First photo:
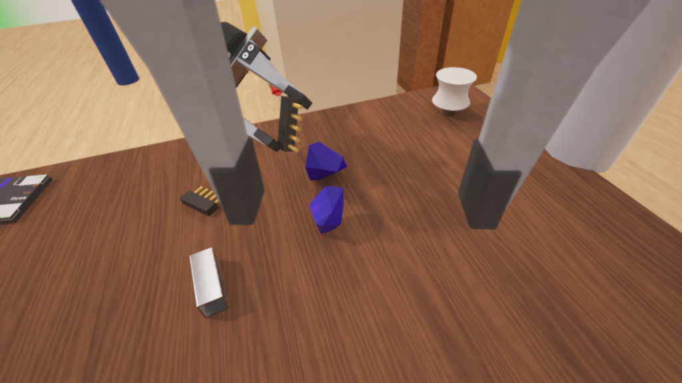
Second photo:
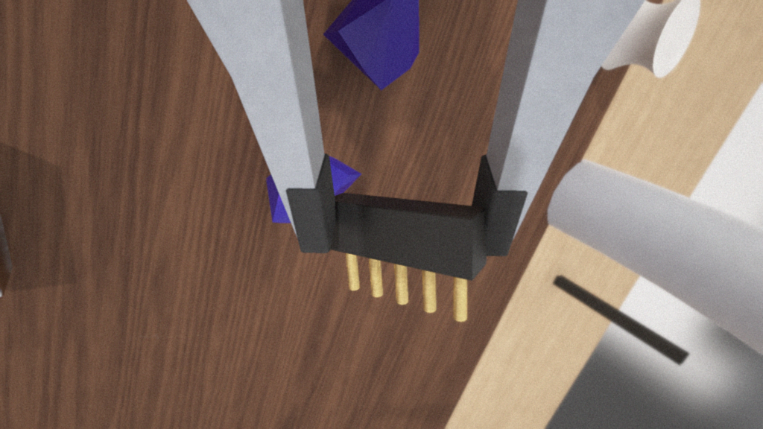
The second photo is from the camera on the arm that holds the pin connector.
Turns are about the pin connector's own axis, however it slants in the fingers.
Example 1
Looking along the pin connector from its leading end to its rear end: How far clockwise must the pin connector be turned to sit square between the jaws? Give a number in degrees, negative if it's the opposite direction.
31
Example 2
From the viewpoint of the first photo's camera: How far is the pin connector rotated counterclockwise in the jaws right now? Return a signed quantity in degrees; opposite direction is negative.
31
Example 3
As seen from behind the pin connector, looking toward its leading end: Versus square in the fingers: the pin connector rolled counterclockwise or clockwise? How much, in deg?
Clockwise, 31 degrees
